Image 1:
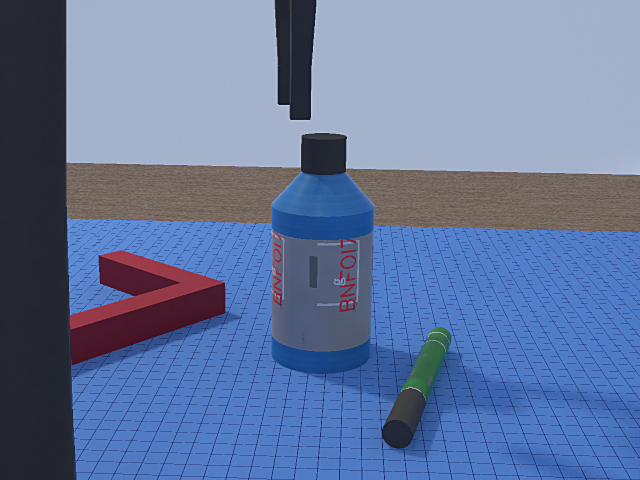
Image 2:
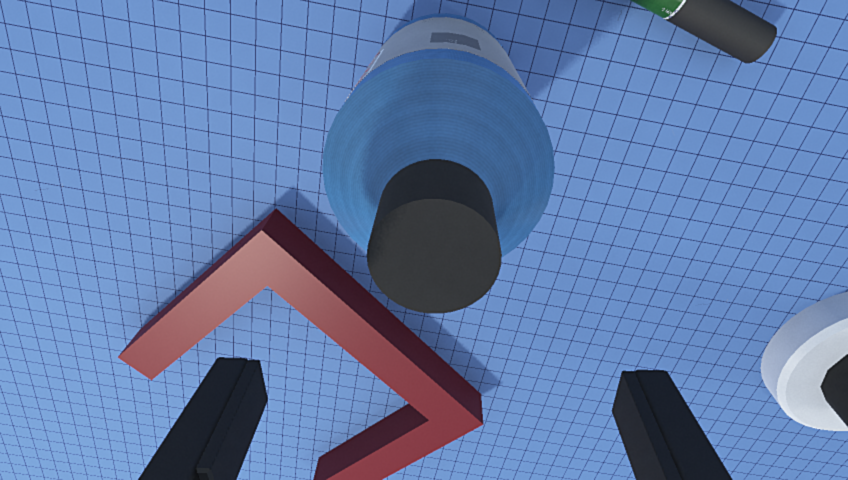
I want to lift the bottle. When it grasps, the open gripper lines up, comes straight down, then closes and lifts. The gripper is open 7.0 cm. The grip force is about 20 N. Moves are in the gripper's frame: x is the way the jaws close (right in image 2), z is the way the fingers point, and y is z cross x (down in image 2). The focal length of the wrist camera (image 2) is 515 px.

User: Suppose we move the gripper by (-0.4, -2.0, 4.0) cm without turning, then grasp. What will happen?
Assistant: It's held firmly, and lifts cleanly.

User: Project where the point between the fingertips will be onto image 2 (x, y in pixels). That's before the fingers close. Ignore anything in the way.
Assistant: (424, 204)

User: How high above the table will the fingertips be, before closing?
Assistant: 11.9 cm
